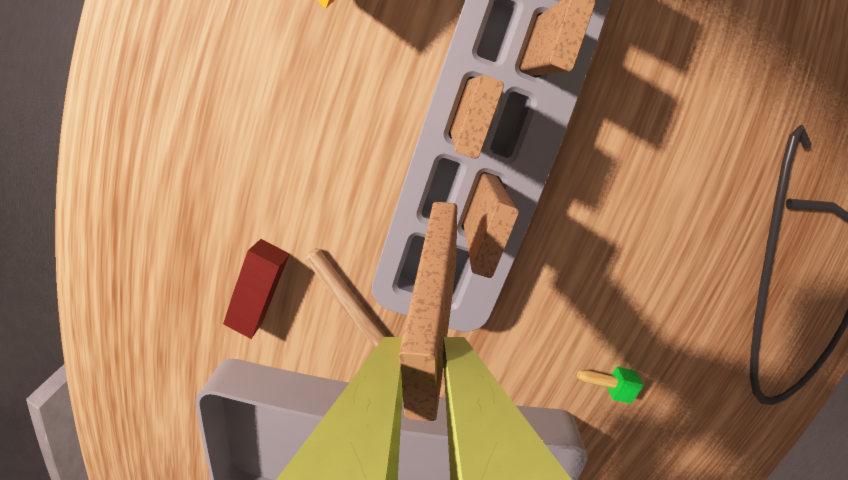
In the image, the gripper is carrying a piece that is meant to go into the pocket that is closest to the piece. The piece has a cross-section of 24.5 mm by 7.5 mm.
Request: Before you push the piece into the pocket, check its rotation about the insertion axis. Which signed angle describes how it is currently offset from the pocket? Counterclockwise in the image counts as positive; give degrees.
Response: +18°
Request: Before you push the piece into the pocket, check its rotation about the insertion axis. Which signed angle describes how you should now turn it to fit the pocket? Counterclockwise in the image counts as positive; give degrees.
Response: -18°
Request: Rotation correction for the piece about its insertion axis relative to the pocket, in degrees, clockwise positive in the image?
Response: +18
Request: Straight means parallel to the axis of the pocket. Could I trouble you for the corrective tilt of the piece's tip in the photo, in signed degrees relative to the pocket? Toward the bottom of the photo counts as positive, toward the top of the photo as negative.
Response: +15°
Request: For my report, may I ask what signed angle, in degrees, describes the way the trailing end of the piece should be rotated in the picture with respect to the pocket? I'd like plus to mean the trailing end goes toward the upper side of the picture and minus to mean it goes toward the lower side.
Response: +15°
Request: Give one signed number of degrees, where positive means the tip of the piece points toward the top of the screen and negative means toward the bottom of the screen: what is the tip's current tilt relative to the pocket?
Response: 15
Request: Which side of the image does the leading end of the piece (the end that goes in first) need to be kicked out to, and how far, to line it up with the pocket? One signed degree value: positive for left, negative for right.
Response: 6°
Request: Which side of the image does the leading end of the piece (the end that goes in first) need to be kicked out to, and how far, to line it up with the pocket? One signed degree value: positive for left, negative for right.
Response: 6°
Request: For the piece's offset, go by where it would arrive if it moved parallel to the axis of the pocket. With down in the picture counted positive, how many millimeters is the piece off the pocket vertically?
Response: 4.5 mm
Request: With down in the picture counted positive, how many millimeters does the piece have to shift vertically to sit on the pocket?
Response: -4.5 mm
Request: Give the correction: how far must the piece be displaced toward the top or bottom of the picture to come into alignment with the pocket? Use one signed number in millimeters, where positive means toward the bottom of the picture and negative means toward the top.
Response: -4.5 mm
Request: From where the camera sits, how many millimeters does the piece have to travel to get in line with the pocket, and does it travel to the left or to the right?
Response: 1.1 mm, to the left
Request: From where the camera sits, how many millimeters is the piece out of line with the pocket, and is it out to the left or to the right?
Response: 1.1 mm, to the right
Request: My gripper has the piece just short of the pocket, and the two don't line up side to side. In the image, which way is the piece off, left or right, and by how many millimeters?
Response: Right, 1.1 mm
